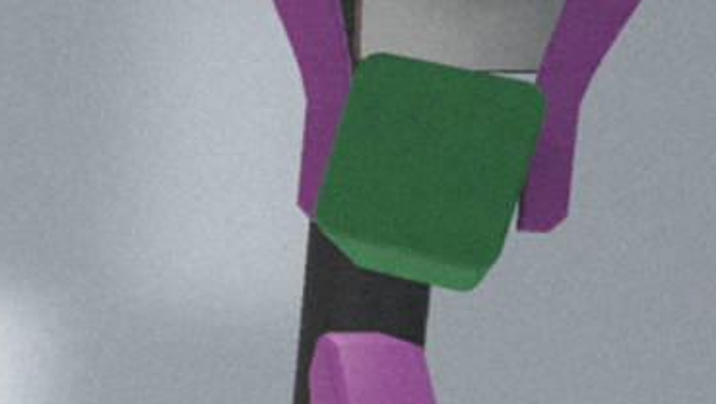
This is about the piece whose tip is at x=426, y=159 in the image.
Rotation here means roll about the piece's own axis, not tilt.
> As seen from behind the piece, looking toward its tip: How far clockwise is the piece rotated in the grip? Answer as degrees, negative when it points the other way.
-11

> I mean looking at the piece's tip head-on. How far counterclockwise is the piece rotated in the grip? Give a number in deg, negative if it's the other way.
-11

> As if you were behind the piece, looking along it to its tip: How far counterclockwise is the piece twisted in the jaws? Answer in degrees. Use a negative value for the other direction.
11

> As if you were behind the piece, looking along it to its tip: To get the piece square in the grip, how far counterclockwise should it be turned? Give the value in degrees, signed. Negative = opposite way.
-11
